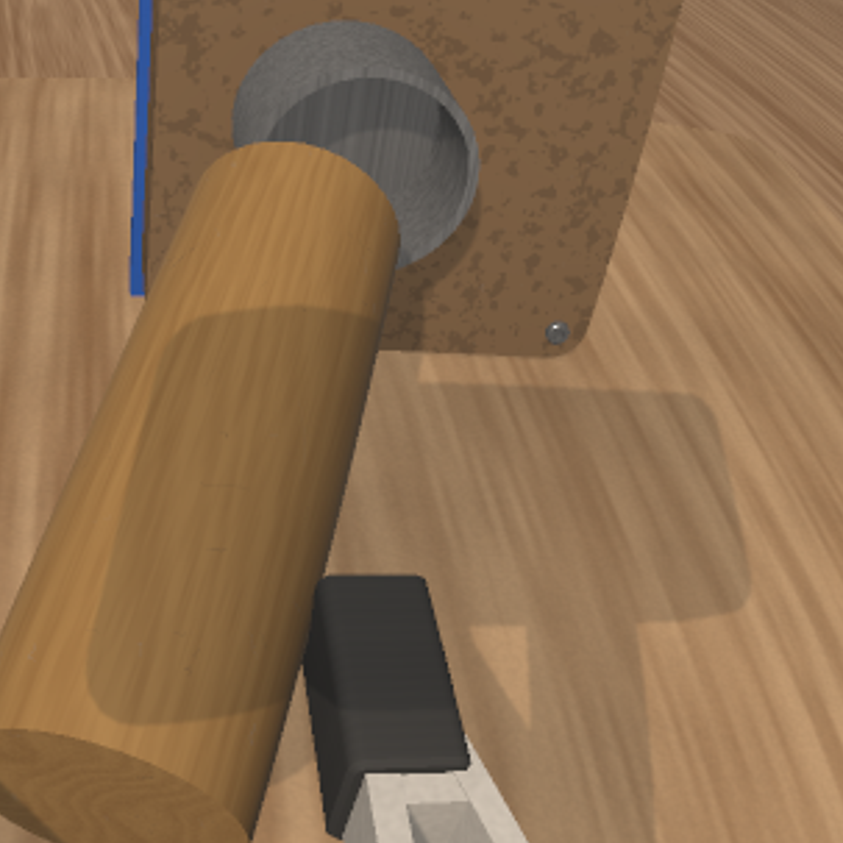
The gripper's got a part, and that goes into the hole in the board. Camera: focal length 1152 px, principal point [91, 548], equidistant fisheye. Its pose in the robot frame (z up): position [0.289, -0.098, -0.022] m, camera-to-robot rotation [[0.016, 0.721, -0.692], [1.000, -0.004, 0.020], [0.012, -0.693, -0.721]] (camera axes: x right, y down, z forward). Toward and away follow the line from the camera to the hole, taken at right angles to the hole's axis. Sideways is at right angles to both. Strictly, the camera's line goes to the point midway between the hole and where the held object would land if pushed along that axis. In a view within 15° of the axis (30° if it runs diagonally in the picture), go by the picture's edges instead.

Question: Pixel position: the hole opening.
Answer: [364, 176]

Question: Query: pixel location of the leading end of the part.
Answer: [294, 230]

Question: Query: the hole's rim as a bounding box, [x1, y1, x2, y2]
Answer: [256, 77, 468, 267]

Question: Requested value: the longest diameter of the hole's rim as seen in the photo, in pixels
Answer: 215

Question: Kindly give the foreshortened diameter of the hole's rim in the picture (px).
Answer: 187

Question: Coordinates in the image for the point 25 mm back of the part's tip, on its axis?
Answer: [243, 384]

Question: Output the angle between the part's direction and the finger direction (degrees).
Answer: 21

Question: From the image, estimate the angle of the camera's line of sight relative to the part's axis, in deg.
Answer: 39

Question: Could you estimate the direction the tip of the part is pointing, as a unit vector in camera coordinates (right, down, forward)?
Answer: [0.31, -0.78, 0.53]

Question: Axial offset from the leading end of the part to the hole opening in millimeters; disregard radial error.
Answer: 16 mm

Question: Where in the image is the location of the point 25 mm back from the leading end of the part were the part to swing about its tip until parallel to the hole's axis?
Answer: [330, 363]

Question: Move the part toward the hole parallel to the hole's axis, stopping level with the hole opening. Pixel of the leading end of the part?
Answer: [275, 167]

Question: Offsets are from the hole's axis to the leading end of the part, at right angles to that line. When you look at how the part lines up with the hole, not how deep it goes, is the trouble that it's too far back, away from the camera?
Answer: No

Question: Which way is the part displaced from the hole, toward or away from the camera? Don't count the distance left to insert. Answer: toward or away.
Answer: toward

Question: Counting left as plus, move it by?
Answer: -10 mm

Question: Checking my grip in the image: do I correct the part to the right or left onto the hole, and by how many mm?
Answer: Right, 10 mm

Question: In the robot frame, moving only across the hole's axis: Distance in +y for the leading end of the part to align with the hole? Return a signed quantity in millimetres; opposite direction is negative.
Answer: 11

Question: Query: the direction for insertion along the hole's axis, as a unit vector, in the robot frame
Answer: [-1.00, 0.01, 0.00]

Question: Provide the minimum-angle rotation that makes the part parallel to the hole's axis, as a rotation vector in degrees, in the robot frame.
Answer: [0, -9, 19]

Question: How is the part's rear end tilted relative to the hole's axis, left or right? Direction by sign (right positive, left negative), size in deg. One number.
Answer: -21

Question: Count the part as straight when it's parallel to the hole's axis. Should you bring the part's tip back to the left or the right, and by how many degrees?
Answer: The left, 21°
